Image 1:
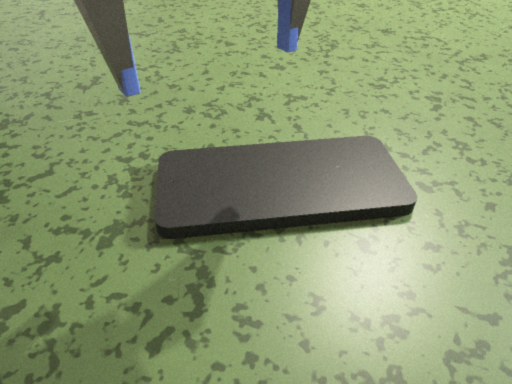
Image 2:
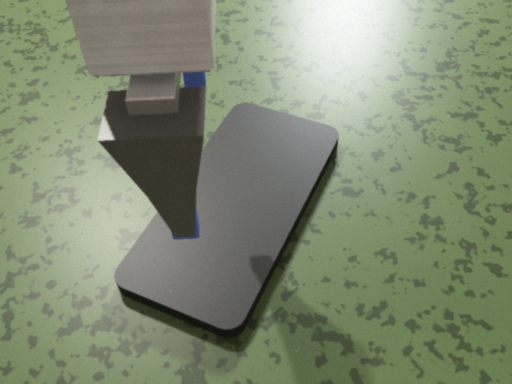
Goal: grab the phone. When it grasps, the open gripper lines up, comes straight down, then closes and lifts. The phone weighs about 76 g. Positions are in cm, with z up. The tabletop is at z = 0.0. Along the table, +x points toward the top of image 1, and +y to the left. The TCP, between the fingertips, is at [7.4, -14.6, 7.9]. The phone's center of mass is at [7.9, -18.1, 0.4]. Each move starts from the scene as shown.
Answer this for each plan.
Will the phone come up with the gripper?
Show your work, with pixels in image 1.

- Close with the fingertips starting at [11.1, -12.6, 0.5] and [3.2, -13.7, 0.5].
Open fingertips: [196, 150] and [201, 236]
Their height above the table: 0.5 cm
Way in: clear.
The fingers overlap it by 0.4 cm from their tips.
Width at the pads: 7.0 cm
Once gripped, the pads press on it head-on.
Weight: about 76 g
Center of mass: [280, 180], 5.0 cm horizontally from the middle of where it's gripped
The pads can hold that.
Answer: Yes

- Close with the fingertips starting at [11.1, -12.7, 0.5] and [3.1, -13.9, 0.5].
Open fingertips: [197, 151] and [203, 237]
Their height above the table: 0.5 cm
Way in: clear.
The fingers overlap it by 0.4 cm from their tips.
Width at the pads: 7.1 cm
Once gripped, the pads press on it head-on.
Weight: about 76 g
Center of mass: [280, 180], 4.9 cm horizontally from the middle of where it's gripped
The pads can hold that.
Answer: Yes

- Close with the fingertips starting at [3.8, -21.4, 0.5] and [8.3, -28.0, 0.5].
Open fingertips: [345, 228] and [438, 176]
Their height above the table: 0.5 cm
Way in: clear.
The fingers overlap it by 0.4 cm from their tips.
They meet a corner or a slope.
That's too steep for friction to hold.
Answer: No

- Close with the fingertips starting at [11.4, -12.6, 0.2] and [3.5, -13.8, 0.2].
Open fingertips: [197, 151] and [203, 236]
Their height above the table: 0.2 cm
Way in: clear.
The fingers overlap it by 0.7 cm from their tips.
Width at the pads: 7.1 cm
Once gripped, the pads press on it head-on.
Weight: about 76 g
Center of mass: [280, 180], 5.0 cm horizontally from the middle of where it's gripped
The pads can hold that.
Answer: Yes
